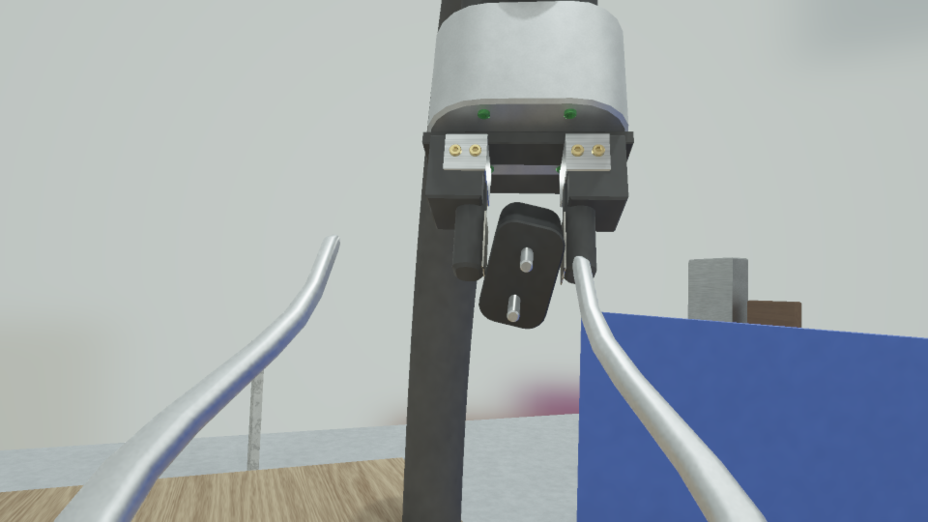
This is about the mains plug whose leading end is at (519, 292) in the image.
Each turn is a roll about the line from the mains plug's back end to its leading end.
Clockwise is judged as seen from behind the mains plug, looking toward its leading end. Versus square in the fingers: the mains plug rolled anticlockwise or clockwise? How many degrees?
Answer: Anticlockwise, 13 degrees
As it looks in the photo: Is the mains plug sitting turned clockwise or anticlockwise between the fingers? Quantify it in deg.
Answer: Clockwise, 13 degrees
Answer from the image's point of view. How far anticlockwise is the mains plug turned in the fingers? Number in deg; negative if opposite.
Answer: -13
